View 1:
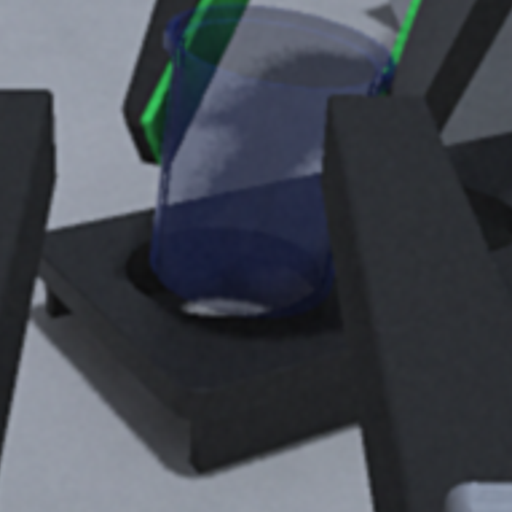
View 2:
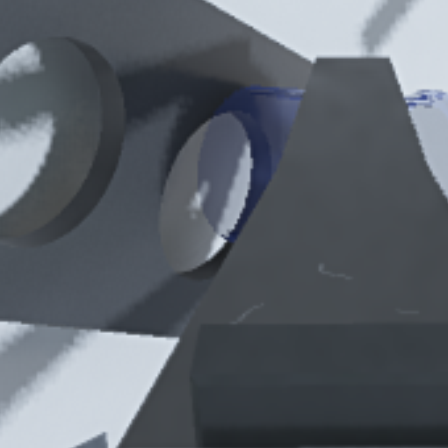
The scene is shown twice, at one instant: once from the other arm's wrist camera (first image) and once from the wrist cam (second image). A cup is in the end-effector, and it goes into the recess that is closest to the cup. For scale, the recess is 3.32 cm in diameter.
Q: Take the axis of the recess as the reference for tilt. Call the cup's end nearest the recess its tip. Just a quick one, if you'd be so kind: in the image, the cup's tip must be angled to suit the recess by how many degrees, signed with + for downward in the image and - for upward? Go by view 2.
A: -6°
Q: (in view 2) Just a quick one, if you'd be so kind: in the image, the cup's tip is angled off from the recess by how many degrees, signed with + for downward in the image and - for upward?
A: +6°
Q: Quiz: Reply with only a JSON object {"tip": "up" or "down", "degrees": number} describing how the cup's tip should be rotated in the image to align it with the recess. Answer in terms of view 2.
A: {"tip": "up", "degrees": 6}
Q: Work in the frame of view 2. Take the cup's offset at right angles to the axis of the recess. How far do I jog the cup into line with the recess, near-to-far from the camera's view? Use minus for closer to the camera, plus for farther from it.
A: -1 mm
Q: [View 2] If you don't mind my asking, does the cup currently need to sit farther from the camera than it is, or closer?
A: closer
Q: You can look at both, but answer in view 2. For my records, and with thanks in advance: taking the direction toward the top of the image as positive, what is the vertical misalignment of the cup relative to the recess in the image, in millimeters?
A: +8 mm
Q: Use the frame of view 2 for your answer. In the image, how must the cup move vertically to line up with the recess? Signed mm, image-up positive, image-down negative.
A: -8 mm
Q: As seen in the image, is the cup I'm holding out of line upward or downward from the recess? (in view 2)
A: upward
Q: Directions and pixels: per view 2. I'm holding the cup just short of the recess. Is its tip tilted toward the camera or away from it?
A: Away from the camera.
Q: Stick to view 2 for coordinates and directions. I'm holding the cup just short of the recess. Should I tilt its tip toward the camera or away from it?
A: Toward the camera.
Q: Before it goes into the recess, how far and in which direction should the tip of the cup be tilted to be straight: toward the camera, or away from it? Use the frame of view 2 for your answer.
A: 4° toward the camera
